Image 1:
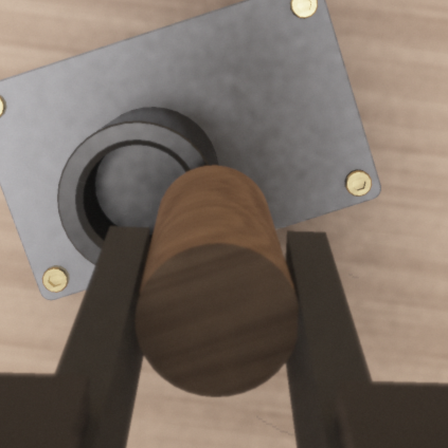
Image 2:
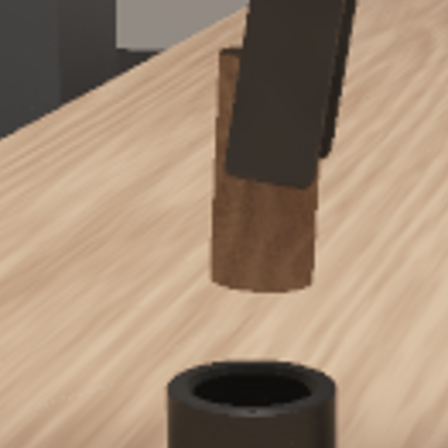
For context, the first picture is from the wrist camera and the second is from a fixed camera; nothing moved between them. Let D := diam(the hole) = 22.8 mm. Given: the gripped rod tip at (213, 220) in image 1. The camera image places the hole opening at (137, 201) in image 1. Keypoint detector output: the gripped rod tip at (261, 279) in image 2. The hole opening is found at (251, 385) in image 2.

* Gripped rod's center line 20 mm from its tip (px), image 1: (215, 255)
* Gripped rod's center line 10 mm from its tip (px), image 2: (263, 230)
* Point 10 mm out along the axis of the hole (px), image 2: (250, 335)
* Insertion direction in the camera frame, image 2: [0.05, 0.96, 0.27]
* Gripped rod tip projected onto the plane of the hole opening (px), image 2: (261, 360)
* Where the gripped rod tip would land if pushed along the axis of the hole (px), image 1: (214, 201)
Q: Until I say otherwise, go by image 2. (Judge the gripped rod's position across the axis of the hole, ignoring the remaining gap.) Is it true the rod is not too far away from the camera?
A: No
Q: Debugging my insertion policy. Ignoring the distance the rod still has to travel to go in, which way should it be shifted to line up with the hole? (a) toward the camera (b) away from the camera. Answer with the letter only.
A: a
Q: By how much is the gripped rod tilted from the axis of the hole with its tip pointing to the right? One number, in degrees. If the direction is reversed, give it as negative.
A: -3
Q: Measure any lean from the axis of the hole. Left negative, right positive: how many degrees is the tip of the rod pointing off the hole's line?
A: -3°
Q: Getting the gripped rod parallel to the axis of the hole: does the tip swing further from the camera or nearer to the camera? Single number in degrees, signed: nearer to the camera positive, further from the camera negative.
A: -1
